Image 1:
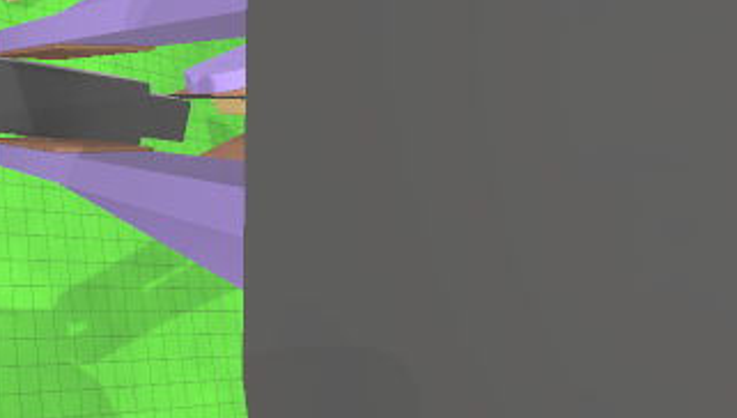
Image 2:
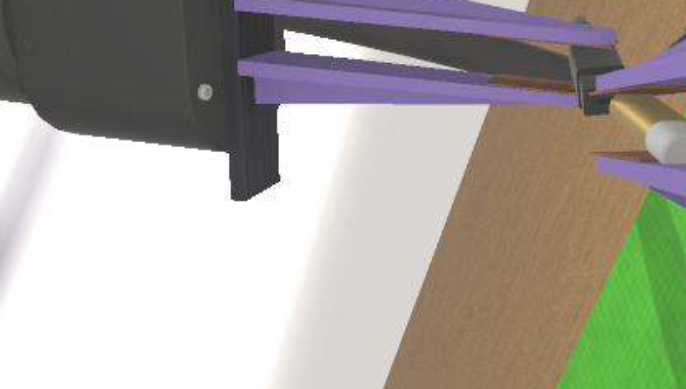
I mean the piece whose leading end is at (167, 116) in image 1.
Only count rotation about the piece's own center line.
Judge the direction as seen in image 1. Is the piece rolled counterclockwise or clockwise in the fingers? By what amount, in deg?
9° clockwise
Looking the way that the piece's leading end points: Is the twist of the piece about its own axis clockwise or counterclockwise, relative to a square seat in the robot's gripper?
Clockwise
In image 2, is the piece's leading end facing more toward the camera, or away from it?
Toward
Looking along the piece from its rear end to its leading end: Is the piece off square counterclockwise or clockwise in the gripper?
Clockwise
